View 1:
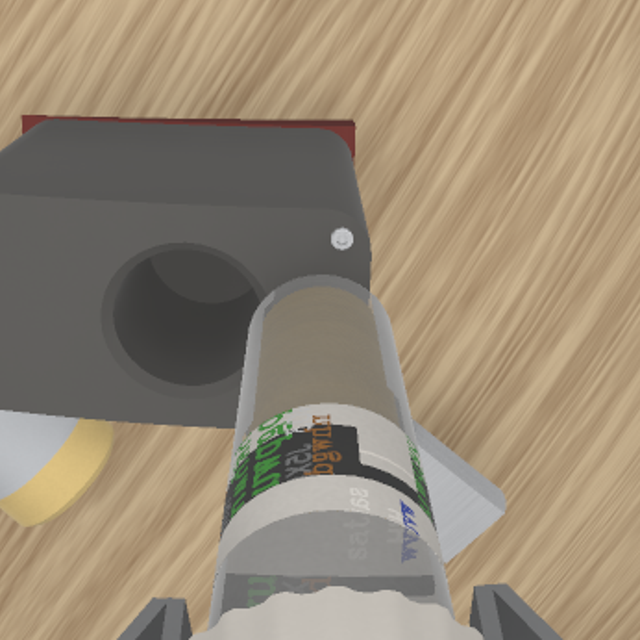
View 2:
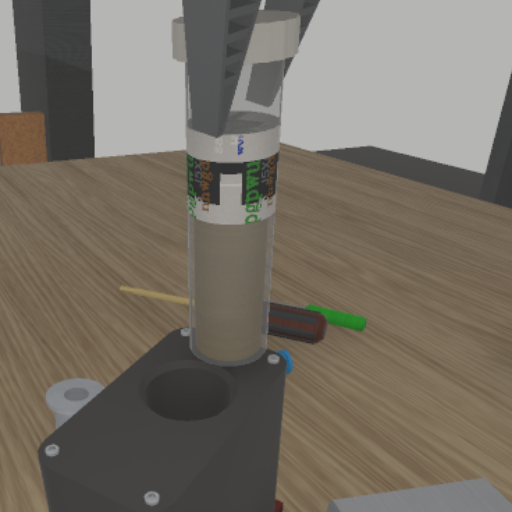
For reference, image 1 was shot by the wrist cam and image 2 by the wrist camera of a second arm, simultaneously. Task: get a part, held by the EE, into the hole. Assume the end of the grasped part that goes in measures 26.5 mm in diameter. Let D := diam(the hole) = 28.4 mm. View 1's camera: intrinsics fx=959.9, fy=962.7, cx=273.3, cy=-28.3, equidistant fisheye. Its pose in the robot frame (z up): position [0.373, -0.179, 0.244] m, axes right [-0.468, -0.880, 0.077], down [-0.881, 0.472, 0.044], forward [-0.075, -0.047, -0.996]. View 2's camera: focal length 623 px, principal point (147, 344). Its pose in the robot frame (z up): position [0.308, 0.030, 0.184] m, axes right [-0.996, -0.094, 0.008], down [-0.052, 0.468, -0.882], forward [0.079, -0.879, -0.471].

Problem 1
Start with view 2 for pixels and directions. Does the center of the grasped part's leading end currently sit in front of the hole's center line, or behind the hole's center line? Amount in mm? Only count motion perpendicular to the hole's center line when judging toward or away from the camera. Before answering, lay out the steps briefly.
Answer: View 2: tip at (227, 346), hole at (187, 388)
View 1: tip at (320, 339), hole at (186, 323)
Let g be the gap along the axis, d the offset away from view 2's camera, and s the offset to the right in view 2
s ≈ 13.4 mm
In view 2 it looks 14.2 mm out along the axis: 0.8 g + 0.6 d - 0.02 s = 14.2
In view 1 it looks -3.9 mm out along the axis: 0.41 g - 0.64 d + 0.65 s = -3.9
Solving: g = 2.2 mm, d = 21.1 mm
So: 21.1 mm behind
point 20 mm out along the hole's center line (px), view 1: (172, 369)
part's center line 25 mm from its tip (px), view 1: (322, 401)
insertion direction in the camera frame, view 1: [0.03, -0.04, 1.00]
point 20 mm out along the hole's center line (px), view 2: (186, 336)
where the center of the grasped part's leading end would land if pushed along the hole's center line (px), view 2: (227, 352)
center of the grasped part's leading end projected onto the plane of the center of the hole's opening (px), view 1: (320, 334)

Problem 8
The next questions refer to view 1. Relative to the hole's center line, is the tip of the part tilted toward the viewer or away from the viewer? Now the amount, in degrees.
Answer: 0°

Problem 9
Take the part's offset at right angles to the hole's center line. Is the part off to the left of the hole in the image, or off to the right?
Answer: It's off to the right.

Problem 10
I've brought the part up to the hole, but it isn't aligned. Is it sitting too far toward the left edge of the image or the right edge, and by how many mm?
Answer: The right edge, 24.9 mm
